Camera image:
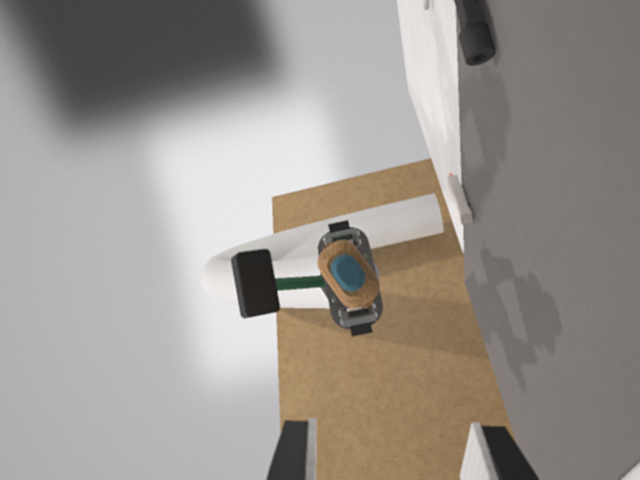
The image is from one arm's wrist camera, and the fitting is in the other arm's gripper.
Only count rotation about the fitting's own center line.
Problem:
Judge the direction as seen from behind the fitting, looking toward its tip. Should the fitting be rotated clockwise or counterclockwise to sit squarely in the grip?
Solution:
counterclockwise
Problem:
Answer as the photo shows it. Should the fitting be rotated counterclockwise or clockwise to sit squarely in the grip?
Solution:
clockwise
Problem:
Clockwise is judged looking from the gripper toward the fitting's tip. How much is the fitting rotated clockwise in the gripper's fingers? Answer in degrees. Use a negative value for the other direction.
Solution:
+24
